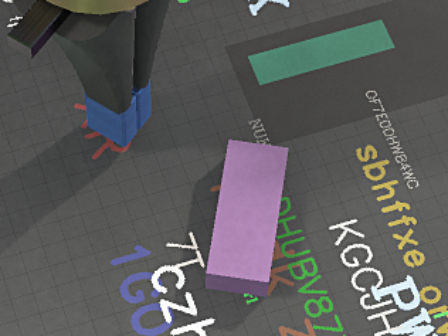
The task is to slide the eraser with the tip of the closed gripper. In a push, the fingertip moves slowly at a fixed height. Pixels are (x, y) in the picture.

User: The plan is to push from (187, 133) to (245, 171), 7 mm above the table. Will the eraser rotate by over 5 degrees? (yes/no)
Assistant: yes
